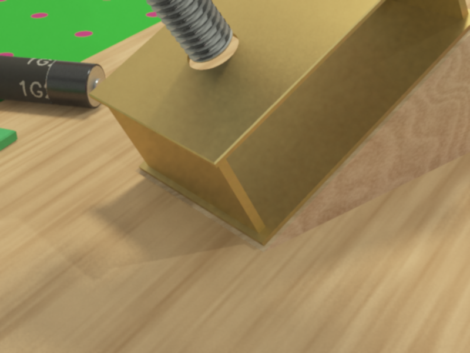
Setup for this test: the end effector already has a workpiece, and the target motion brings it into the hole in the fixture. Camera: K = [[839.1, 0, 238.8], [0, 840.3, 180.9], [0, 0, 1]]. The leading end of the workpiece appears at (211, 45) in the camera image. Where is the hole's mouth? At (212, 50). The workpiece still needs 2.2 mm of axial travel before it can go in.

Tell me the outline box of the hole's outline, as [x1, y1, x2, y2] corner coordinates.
[187, 31, 238, 69]
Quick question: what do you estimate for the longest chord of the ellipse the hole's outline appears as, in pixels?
56
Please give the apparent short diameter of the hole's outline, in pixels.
31
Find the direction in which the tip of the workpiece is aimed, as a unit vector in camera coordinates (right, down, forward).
[0.49, 0.58, 0.65]
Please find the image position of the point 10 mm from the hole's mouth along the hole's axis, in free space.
(199, 25)
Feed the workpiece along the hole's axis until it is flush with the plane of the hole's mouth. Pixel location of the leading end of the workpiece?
(214, 50)
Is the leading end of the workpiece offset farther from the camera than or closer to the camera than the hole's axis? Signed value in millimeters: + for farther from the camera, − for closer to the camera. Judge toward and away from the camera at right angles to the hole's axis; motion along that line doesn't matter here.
-0.6
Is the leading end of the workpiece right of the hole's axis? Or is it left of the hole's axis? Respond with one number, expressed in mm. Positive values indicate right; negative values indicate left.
0.5
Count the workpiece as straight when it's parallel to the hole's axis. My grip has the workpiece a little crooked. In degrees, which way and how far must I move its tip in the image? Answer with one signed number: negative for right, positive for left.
7°
